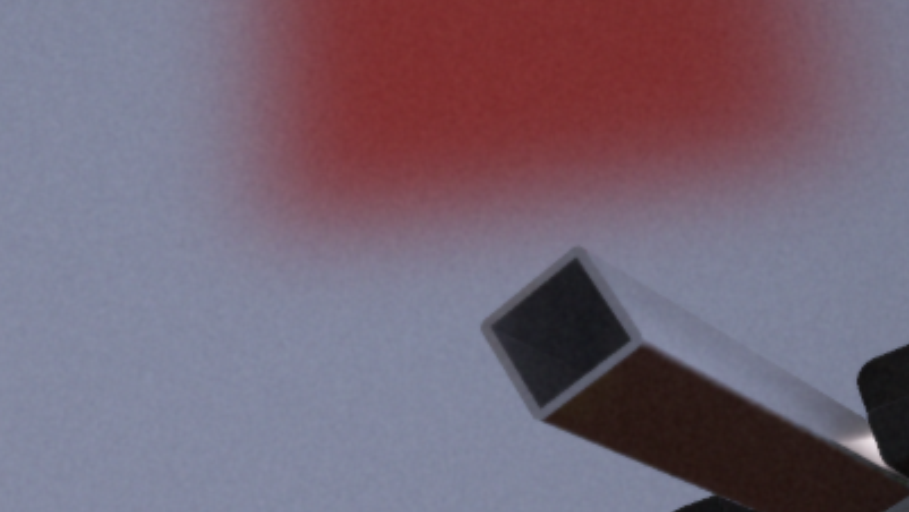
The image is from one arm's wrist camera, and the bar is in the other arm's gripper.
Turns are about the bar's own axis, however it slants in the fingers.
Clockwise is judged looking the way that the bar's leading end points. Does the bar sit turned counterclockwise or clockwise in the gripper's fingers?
clockwise
